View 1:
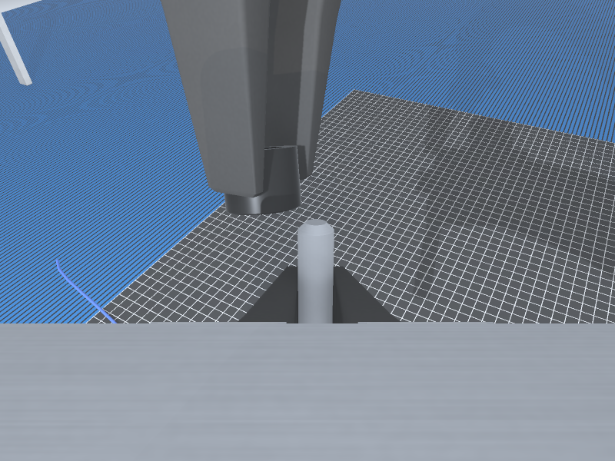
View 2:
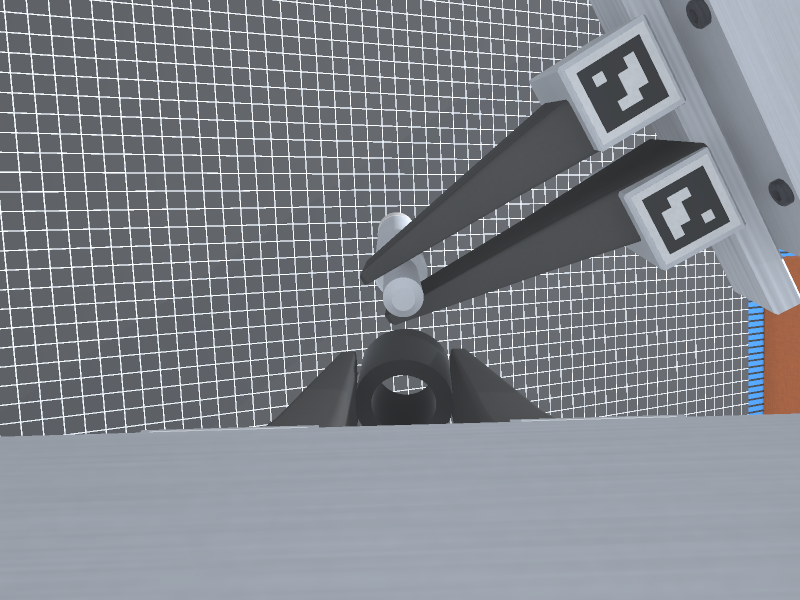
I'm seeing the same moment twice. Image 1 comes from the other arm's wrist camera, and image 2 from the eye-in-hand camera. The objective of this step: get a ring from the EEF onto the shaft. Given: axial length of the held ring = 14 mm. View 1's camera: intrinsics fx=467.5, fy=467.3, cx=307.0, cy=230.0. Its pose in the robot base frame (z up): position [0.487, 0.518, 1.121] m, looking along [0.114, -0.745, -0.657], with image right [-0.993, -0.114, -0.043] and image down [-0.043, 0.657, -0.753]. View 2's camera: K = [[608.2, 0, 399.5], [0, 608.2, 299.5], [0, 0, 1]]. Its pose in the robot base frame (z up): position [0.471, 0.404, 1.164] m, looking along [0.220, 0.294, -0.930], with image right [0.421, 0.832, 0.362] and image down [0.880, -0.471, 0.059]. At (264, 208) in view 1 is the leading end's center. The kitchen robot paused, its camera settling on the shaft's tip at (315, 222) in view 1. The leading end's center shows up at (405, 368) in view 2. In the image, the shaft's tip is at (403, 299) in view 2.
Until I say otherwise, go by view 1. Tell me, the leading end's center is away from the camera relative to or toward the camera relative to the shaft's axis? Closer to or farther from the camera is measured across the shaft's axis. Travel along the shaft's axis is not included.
away

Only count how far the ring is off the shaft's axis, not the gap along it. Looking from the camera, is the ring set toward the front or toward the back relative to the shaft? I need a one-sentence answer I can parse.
It is set toward the back.

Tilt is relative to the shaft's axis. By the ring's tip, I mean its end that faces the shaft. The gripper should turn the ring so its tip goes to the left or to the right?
So the tip goes to the left.

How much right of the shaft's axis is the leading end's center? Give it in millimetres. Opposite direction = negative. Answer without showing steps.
-11.6

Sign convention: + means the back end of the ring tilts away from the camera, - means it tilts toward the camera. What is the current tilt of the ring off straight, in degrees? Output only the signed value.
+6

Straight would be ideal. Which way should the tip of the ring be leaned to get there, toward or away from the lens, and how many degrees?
Away from the lens, 6°

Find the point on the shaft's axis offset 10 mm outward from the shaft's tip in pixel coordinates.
(316, 177)

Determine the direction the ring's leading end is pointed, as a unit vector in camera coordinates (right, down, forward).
[0.07, 0.97, 0.22]

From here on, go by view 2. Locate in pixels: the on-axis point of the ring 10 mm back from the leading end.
(404, 394)

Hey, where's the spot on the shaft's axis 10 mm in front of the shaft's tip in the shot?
(404, 312)

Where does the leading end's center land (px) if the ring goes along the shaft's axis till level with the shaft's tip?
(405, 366)

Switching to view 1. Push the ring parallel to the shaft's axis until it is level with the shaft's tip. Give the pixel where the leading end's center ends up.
(264, 213)

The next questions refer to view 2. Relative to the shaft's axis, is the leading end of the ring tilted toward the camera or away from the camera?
toward
